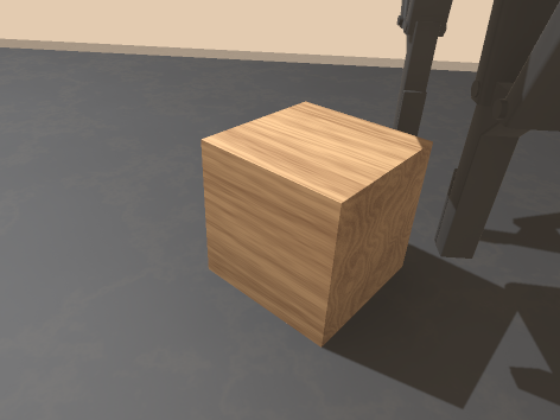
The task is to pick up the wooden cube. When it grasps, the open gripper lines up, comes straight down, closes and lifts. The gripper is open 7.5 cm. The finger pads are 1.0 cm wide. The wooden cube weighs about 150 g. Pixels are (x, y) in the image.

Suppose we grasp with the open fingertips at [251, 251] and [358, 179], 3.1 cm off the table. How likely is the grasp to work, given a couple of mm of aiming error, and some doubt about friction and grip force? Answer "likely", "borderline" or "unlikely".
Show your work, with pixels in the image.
Way in: clear.
The fingers overlap it by 3.2 cm from their tips.
Width at the pads: 6.3 cm
Once gripped, the pads press on it head-on.
Weight: about 150 g
Center of mass: [312, 210], 0.1 cm horizontally from the middle of where it's gripped
The pads can hold that.
Answer: likely
